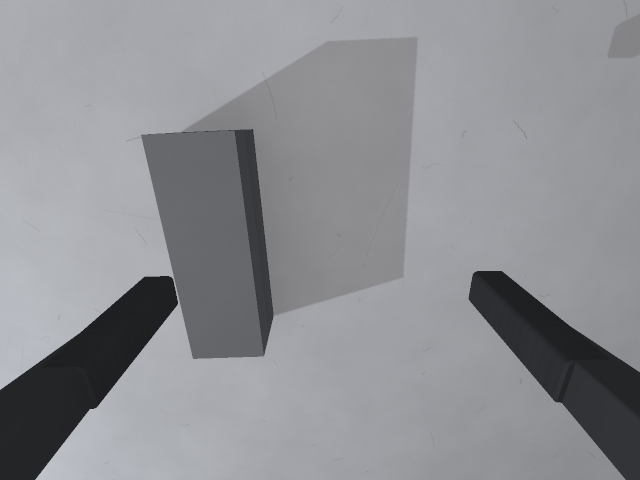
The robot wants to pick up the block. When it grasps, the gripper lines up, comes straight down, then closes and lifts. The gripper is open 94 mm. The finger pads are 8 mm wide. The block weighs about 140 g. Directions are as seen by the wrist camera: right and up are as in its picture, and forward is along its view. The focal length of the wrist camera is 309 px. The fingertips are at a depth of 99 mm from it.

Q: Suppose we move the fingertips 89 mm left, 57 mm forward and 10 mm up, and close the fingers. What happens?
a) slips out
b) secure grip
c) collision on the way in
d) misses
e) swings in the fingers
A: c

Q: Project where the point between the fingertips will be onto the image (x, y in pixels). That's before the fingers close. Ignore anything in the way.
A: (144, 250)

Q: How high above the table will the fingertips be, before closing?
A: 21 mm
